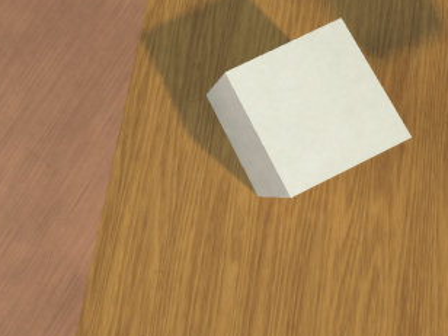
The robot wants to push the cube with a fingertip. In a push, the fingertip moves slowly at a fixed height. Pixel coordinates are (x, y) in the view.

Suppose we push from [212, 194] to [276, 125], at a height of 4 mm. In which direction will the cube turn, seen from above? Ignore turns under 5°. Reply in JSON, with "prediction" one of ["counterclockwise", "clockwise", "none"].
{"prediction": "none"}
